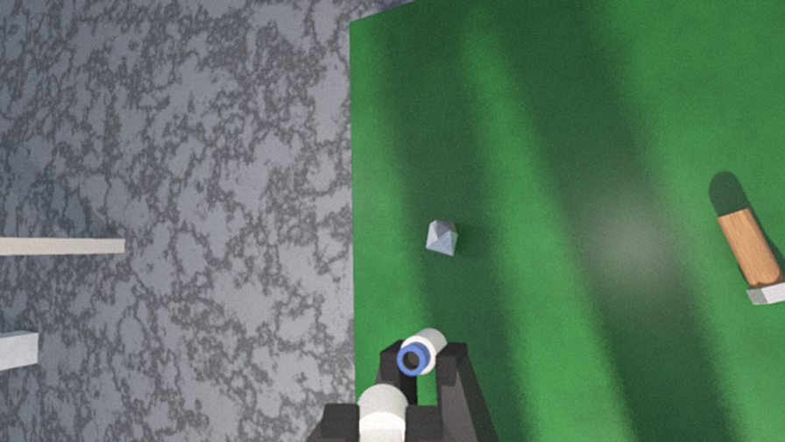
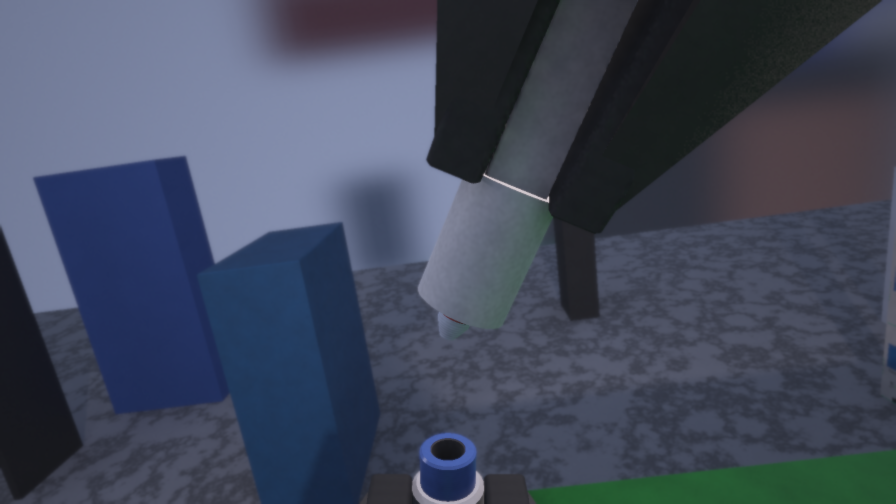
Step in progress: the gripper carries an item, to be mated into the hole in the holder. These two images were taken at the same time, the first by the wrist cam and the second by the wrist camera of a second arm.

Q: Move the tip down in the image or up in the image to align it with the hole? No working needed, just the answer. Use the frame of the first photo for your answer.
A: up
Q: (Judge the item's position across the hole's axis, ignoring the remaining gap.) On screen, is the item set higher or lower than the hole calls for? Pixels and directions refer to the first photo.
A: lower
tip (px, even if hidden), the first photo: (382, 403)
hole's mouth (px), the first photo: (410, 360)
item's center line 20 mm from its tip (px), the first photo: (381, 434)
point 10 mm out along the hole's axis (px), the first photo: (400, 368)
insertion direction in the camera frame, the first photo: [0.36, 0.06, 0.93]
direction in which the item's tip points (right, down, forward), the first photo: [-0.01, 0.05, 1.00]
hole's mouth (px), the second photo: (447, 448)
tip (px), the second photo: (446, 336)
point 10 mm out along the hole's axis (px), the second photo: (447, 398)
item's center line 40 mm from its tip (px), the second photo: (559, 78)
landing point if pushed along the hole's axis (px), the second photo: (446, 471)
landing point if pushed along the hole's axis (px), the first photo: (410, 378)
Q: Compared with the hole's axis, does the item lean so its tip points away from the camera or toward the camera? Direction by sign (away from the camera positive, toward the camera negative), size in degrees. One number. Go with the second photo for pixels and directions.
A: 1
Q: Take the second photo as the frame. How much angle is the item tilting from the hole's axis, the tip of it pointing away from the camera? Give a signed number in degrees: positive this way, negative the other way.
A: 1
